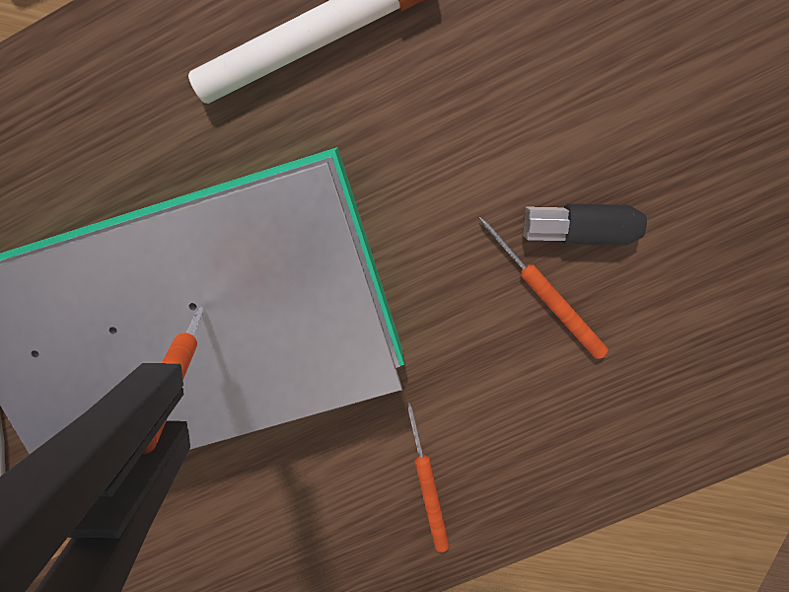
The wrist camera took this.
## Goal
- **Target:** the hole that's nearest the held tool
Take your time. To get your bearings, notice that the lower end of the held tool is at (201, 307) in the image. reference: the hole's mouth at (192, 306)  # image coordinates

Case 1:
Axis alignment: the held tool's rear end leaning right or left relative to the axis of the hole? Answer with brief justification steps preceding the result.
Tip at (201, 307)
30 mm back along its center line: (184, 344)
If it were straight, that would be at (172, 342)
The difference has a component of 12.0 px right
At about 3.54 px/mm, that's 12.0 / 3.54 = 3.4 mm
Its rear end leans asin(3.4 / 30) = 7° that way, so its tip points left
Final answer: right

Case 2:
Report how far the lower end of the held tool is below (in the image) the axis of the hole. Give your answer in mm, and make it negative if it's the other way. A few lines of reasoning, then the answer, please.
Tip at (201, 307), hole at (192, 306)
Gap along the axis ≈ 0.2 mm
Pushed straight in, it lands at (202, 307)
Its miss has a component of 0.7 px down in the image
Scale that way ≈ 2.84 px/mm
Offset = 0.7 / 2.84 = 0.2 mm
Final answer: 0.2

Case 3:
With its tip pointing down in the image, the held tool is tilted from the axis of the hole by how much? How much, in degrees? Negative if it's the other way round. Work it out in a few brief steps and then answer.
Tip at (201, 307)
30 mm back along its center line: (184, 344)
If it were straight, that would be at (172, 342)
The difference has a component of 1.6 px down in the image
At about 3.26 px/mm, that's 1.6 / 3.26 = 0.5 mm
Its rear end leans asin(0.5 / 30) = 1° that way, so its tip points up in the image
Final answer: -1
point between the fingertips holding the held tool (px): (166, 407)
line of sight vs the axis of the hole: 26°
